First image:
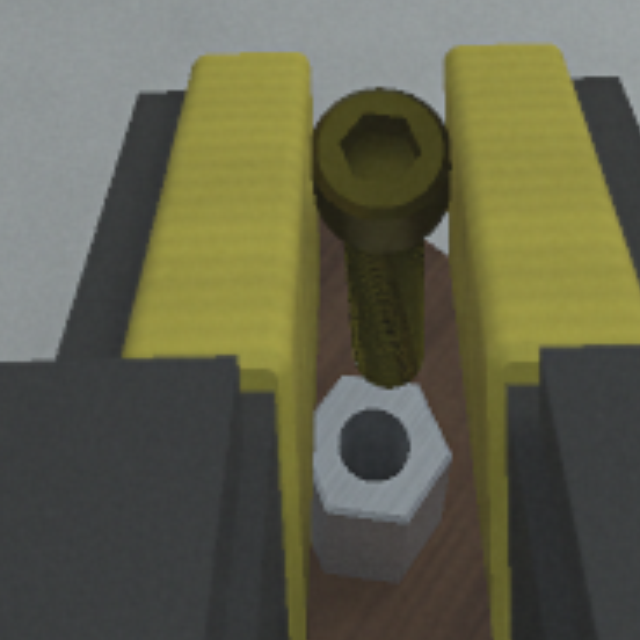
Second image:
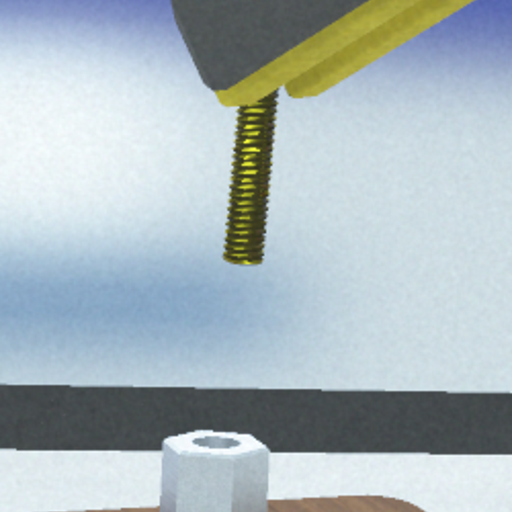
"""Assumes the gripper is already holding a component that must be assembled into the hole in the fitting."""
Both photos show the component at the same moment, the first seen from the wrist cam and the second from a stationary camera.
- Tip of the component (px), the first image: (388,354)
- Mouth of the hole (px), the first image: (374,444)
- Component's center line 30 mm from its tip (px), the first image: (380,156)
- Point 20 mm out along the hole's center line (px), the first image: (385,331)
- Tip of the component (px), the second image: (242,260)
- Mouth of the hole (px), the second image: (216,442)
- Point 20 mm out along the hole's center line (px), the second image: (225,269)
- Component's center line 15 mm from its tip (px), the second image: (254,133)
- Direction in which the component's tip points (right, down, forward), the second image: [-0.09, 0.99, 0.06]
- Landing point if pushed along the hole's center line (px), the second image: (233,445)
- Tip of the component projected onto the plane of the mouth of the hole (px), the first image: (376,474)
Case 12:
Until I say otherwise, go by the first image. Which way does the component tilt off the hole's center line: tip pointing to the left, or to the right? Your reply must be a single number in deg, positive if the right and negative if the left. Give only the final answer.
2.9
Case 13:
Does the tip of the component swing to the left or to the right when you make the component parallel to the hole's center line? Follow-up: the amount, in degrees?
Left, 2.9 degrees
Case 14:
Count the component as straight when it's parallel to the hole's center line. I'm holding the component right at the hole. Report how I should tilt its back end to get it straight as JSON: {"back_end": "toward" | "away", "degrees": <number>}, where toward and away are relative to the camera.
{"back_end": "away", "degrees": 5.6}
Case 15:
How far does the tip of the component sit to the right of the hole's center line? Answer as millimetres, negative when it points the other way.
0
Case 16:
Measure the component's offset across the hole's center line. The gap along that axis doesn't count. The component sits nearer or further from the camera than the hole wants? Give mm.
Nearer, 2 mm.
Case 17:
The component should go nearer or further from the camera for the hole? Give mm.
Further, 2 mm.
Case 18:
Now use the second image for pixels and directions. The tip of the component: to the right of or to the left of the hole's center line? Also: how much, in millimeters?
Right, 2 mm
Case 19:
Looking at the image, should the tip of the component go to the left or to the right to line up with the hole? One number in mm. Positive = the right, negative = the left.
-2
